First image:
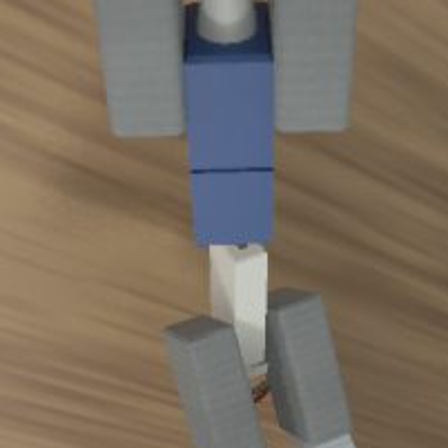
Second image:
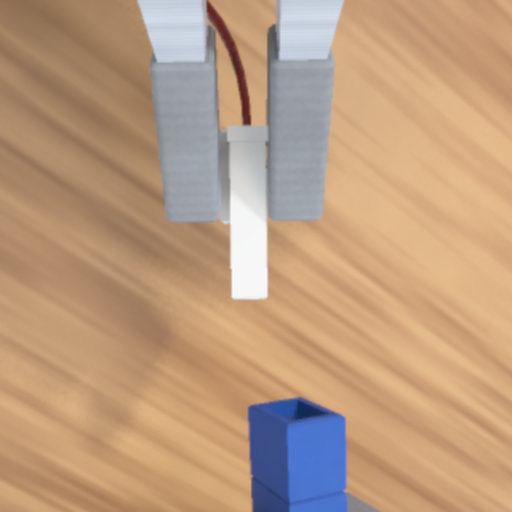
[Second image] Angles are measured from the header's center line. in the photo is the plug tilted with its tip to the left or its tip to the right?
left
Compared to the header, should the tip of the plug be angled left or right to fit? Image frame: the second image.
Right.
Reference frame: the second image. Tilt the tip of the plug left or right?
Right
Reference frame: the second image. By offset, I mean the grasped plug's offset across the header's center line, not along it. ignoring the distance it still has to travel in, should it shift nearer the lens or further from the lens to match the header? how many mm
nearer the lens, 11 mm
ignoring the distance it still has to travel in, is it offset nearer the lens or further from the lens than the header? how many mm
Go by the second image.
further from the lens, 11 mm
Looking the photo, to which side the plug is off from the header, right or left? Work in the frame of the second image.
Left
